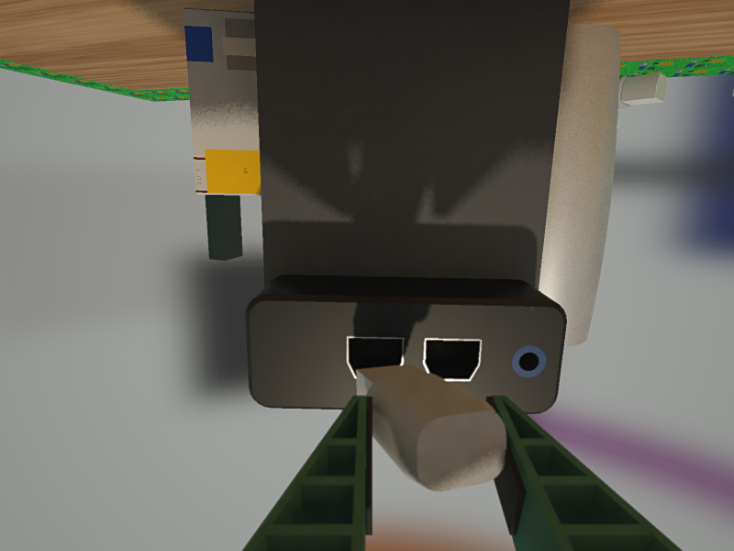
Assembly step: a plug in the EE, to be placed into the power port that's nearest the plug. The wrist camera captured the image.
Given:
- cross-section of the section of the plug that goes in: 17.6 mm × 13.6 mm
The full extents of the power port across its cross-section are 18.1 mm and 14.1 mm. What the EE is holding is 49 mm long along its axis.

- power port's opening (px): (374, 358)
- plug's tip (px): (384, 388)
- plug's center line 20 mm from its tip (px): (408, 407)
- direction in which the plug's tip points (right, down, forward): [-0.30, -0.02, 0.95]
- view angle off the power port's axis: 23°
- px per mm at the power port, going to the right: 3.0
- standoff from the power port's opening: 13.4 mm
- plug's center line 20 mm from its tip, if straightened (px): (385, 424)
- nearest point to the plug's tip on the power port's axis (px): (374, 375)
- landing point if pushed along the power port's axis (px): (383, 369)
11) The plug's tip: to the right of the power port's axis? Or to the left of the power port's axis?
right
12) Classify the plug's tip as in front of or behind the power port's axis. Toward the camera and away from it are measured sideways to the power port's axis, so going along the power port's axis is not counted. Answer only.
behind
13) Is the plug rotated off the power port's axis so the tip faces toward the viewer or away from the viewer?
away
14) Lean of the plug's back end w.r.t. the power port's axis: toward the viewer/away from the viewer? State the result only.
toward
